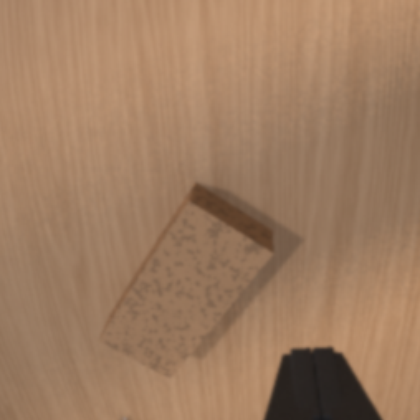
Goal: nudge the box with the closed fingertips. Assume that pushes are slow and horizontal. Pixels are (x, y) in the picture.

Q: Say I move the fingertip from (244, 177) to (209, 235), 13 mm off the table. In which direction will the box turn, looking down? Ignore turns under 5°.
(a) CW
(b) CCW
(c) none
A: c

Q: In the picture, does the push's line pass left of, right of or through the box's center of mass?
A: Through it

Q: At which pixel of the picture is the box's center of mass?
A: (180, 288)
